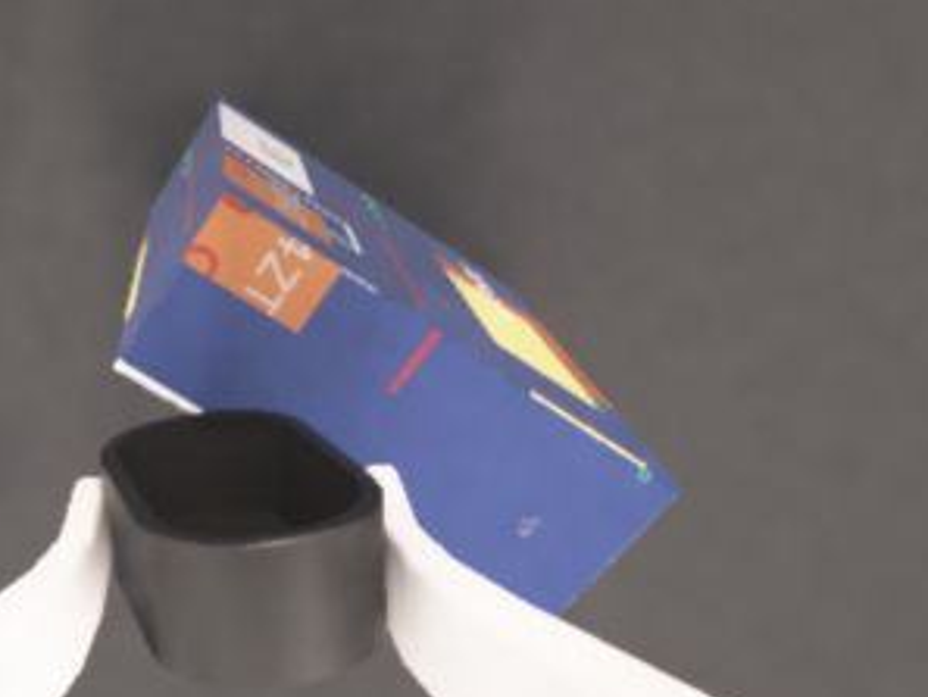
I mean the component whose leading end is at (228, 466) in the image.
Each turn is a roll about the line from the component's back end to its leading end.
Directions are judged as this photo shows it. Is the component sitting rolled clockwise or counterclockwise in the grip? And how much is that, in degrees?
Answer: Counterclockwise, 16.0 degrees
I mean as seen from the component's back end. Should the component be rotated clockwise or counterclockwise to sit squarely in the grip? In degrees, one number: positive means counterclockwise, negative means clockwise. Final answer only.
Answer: 16.0
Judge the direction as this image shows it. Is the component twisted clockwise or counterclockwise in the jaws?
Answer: Counterclockwise
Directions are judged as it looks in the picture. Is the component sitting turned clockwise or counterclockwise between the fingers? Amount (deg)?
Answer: Counterclockwise, 16.0 degrees
